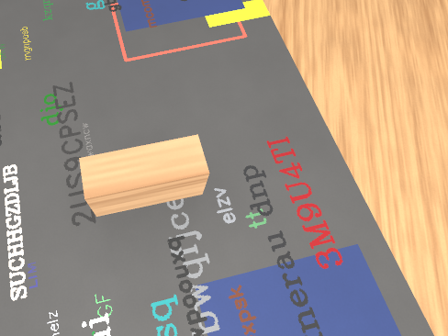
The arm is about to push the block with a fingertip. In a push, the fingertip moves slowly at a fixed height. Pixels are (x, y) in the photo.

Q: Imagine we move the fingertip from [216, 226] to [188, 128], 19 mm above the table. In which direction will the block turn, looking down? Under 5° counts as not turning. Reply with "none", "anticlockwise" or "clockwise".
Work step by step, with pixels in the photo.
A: In the photo, it goes mostly up.
The center of mass is at [144, 177].
The push's line passes right of the center of mass.
Pushing up, right of the center of mass, turns it counterclockwise.
Answer: anticlockwise
